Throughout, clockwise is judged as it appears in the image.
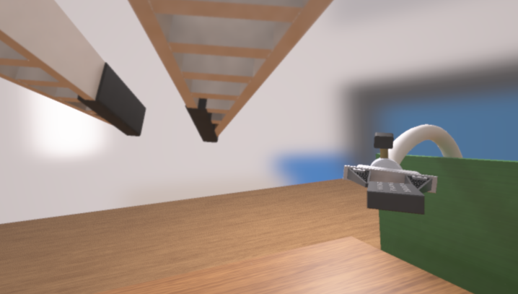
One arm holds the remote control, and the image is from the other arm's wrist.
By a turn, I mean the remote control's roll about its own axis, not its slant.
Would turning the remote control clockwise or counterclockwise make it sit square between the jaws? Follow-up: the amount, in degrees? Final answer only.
Clockwise, 4°

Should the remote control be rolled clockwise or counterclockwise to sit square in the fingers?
Clockwise
